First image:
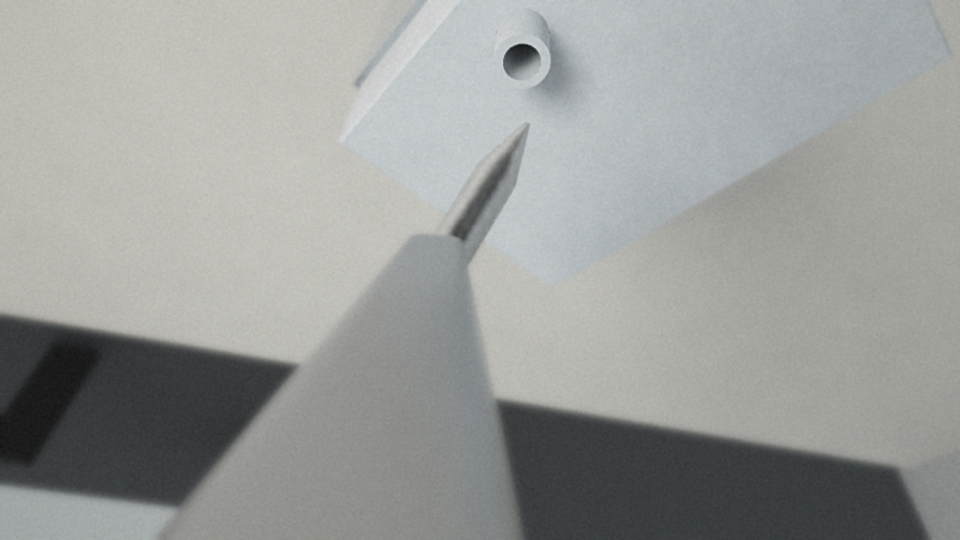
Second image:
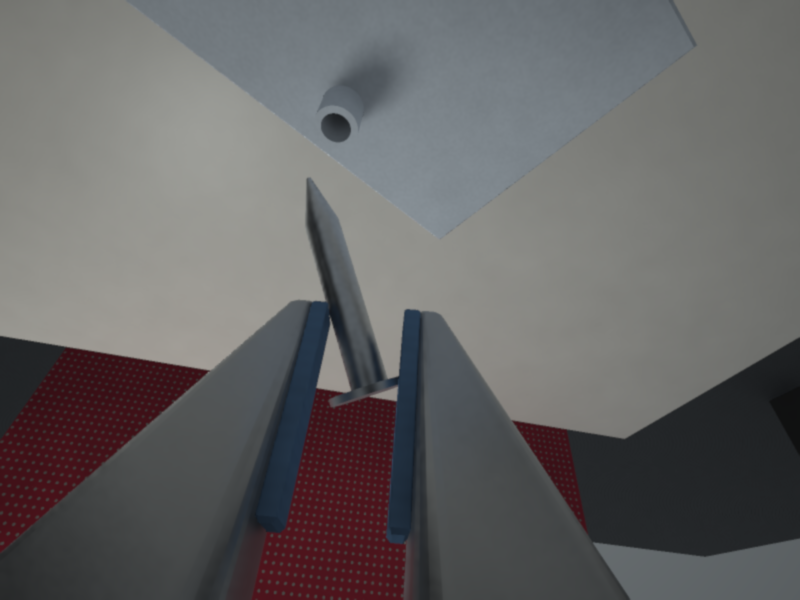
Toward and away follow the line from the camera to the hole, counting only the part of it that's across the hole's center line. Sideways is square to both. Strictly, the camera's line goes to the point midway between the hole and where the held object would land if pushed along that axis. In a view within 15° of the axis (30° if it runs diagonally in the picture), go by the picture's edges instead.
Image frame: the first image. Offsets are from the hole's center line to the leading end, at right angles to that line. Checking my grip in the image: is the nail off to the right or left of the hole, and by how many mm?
Right, 0.8 mm
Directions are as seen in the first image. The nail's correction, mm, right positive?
-0.8 mm
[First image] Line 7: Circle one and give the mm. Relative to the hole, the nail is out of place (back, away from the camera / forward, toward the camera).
Forward, toward the camera, 1.1 mm
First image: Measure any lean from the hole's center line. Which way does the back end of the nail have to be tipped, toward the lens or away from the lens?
Toward the lens
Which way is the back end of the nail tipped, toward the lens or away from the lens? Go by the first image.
Away from the lens
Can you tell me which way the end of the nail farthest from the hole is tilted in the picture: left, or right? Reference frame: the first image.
Left
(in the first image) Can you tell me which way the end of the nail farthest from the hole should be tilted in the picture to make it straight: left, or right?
Right
